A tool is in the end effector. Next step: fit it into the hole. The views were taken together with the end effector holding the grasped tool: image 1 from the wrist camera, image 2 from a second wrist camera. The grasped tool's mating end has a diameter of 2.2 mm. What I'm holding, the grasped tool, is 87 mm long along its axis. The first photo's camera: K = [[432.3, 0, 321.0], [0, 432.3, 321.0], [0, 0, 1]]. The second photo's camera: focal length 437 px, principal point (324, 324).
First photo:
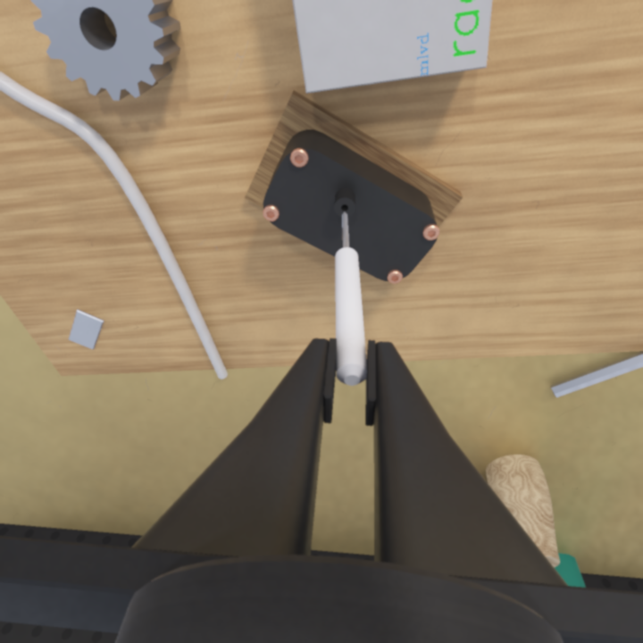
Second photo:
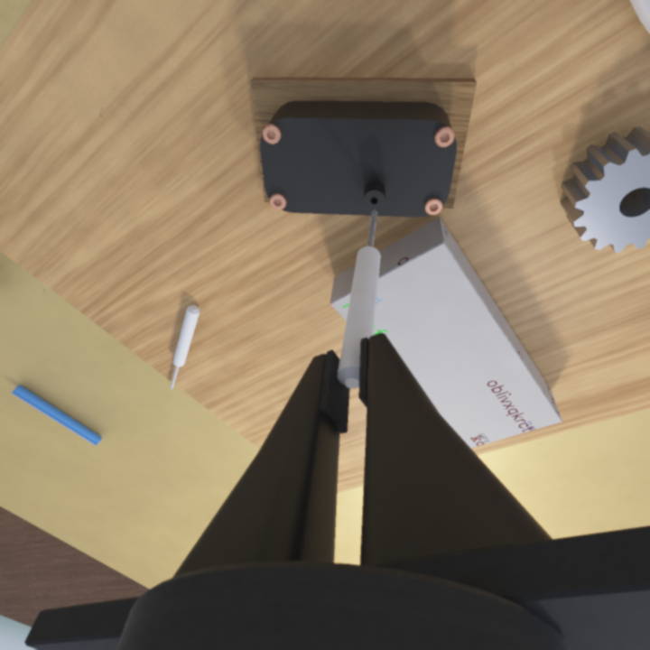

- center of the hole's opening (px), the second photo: (374, 200)
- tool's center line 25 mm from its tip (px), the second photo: (370, 243)
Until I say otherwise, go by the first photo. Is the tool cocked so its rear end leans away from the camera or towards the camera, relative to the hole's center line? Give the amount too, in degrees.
0.1° away
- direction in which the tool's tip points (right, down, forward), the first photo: [0.02, -0.65, 0.76]
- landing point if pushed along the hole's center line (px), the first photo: (344, 205)
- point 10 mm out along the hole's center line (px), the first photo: (344, 219)
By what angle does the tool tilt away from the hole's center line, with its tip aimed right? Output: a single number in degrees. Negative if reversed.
-2.4
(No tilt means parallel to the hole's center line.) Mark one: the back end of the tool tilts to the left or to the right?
right
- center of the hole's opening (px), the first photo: (344, 207)
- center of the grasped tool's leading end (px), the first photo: (344, 212)
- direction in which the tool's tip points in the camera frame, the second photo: [0.14, -0.67, 0.73]
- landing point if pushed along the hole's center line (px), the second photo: (375, 202)
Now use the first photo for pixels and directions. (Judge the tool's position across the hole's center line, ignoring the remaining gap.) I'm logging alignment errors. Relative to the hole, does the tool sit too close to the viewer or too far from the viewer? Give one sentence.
It sits too close to the viewer.
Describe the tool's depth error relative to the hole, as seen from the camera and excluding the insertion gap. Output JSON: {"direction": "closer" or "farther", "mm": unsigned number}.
{"direction": "closer", "mm": 0.8}
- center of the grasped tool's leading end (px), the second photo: (374, 208)
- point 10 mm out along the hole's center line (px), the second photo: (373, 212)
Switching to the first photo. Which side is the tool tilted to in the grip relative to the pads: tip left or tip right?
left
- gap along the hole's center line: 5.3 mm
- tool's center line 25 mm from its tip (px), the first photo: (346, 245)
